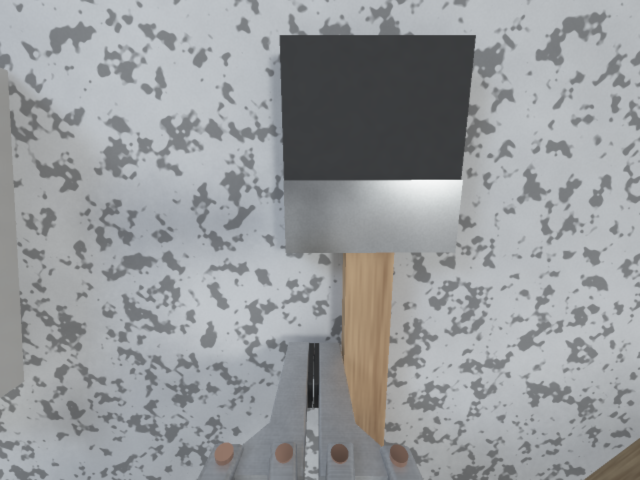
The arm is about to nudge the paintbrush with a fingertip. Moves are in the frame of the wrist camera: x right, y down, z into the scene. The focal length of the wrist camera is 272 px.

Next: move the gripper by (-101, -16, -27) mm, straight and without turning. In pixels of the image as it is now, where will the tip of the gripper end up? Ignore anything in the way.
(0, 338)

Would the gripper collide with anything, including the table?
No

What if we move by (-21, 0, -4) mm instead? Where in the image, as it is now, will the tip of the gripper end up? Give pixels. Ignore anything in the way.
(263, 358)

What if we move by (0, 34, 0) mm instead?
(314, 433)
